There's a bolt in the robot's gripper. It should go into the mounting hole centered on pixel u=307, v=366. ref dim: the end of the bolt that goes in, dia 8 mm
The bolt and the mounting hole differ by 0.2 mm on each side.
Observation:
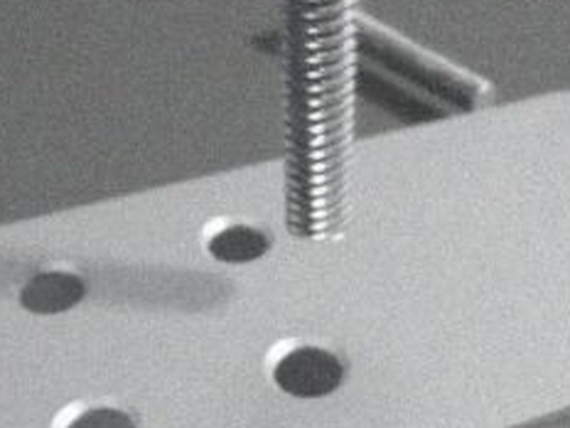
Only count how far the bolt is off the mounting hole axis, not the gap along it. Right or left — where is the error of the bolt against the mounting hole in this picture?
Right
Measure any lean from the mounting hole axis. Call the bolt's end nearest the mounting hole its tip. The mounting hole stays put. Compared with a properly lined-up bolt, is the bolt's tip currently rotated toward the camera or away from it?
The tip is rotated 4° toward the camera.
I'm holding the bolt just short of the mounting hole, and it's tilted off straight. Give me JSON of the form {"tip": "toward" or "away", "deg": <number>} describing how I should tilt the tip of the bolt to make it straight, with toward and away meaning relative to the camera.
{"tip": "away", "deg": 4}
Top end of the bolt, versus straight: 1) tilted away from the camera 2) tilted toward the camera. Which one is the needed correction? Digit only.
2
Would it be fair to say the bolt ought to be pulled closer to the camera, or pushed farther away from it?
pulled
